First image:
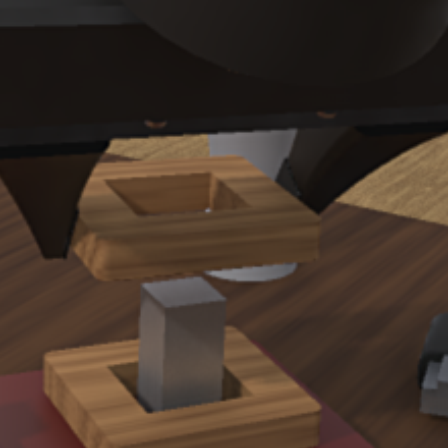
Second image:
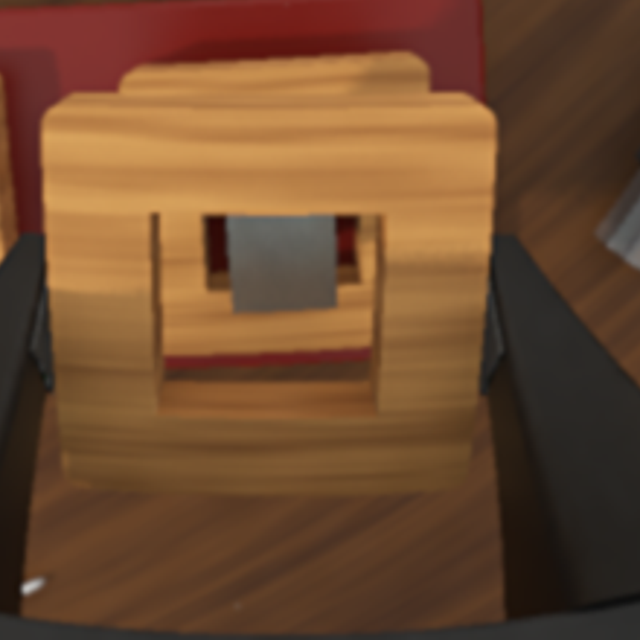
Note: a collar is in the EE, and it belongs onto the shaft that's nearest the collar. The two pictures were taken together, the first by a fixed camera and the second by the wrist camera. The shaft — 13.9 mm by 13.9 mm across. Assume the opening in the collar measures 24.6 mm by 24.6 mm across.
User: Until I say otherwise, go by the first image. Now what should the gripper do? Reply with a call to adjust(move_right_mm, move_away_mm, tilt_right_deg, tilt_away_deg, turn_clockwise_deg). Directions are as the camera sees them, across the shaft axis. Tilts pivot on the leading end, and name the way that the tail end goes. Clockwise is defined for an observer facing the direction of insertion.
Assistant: adjust(2.3, -0.7, 0, 0, -3)
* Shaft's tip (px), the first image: (183, 291)
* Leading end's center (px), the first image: (175, 232)
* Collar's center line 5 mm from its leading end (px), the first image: (175, 209)
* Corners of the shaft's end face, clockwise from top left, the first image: (141, 283), (200, 276), (226, 299), (165, 307)
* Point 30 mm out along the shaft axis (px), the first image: (189, 157)
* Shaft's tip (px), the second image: (282, 263)
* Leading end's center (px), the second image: (267, 291)
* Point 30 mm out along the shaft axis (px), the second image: (286, 368)
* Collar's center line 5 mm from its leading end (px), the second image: (267, 308)
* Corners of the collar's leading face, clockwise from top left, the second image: (60, 91), (477, 91), (452, 451), (78, 449)
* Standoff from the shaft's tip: 1.3 cm
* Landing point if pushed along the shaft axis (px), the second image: (268, 253)
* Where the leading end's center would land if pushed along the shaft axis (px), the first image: (172, 290)
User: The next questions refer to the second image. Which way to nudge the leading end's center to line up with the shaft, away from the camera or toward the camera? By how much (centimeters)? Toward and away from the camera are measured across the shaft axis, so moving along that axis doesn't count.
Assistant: Away, 0.1 cm
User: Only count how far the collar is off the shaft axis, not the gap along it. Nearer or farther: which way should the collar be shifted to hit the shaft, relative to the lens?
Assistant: Farther
